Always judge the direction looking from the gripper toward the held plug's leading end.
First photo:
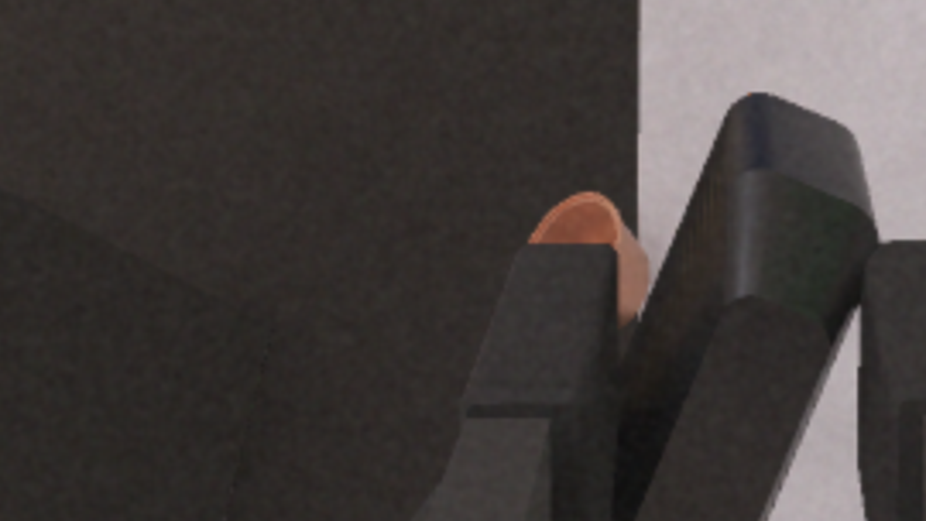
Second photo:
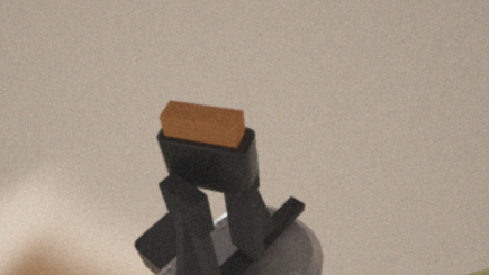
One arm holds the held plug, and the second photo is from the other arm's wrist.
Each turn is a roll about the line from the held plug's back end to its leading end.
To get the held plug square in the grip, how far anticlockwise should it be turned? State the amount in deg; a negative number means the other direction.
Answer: 22.7
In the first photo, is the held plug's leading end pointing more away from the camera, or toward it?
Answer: Away
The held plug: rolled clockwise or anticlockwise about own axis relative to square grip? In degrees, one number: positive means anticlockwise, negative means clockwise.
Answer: -22.7
